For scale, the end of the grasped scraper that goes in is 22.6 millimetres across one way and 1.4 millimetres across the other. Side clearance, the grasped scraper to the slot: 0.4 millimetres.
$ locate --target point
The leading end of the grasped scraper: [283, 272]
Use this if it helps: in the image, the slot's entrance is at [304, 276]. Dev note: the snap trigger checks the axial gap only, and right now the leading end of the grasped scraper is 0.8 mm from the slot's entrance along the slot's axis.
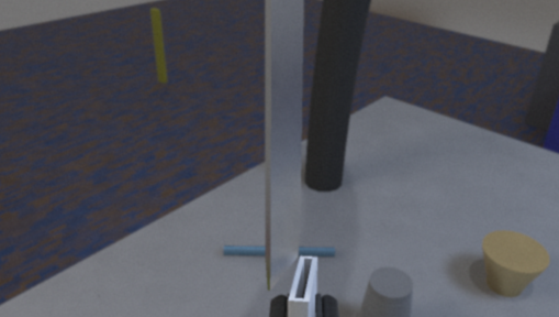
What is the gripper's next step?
Turn the grasped scraper 11.6° counterclockwise, as seen from its tail end. Shift the grasped scraper 5 mm right and 1 mm toward the camera. Then guide it straight in.

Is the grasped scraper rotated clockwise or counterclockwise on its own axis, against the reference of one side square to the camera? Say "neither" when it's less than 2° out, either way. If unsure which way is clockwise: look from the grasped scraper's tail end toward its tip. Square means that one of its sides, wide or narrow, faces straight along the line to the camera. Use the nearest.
clockwise
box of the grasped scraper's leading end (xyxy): [267, 256, 297, 290]
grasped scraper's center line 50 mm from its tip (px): [285, 73]
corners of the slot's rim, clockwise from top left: [304, 258], [312, 258], [304, 298], [294, 298]
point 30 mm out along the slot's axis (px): [306, 161]
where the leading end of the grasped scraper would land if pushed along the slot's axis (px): [283, 275]
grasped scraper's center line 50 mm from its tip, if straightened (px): [285, 73]
